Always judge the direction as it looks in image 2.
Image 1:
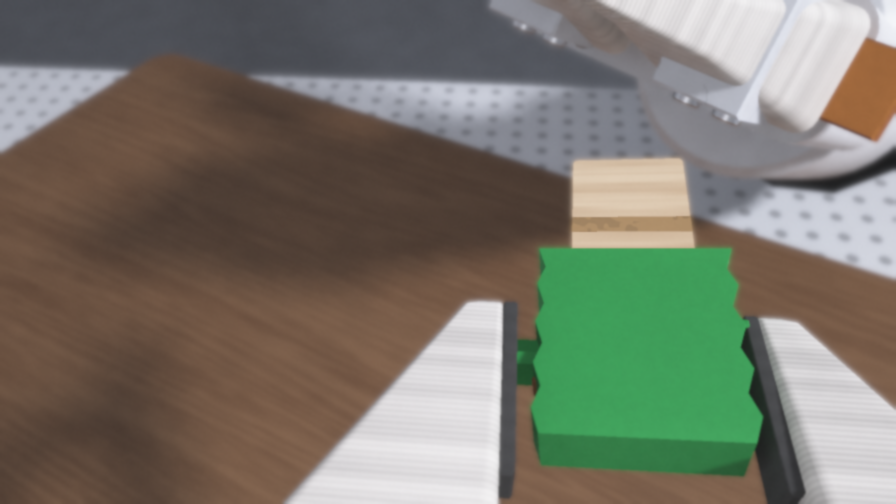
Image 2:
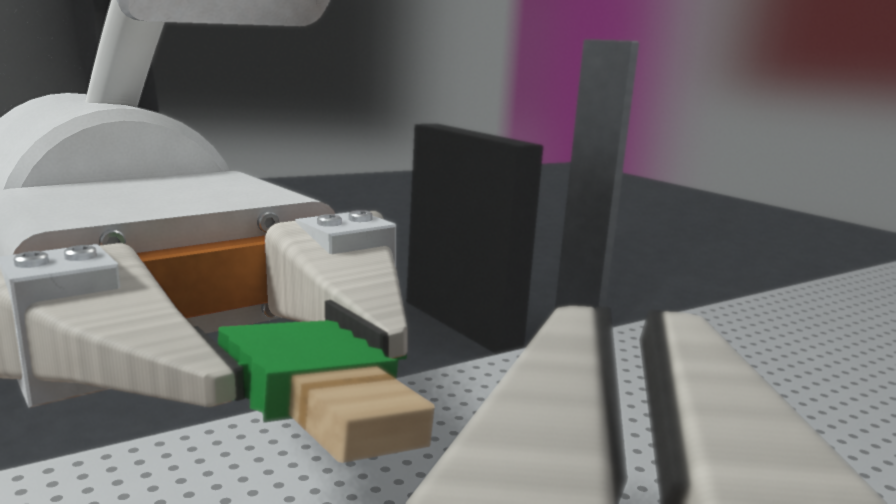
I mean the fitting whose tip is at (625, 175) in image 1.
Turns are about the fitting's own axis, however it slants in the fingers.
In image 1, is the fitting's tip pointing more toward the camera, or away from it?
Away

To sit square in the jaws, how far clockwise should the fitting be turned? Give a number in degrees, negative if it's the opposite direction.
-8

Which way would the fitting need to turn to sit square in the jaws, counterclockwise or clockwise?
Counterclockwise
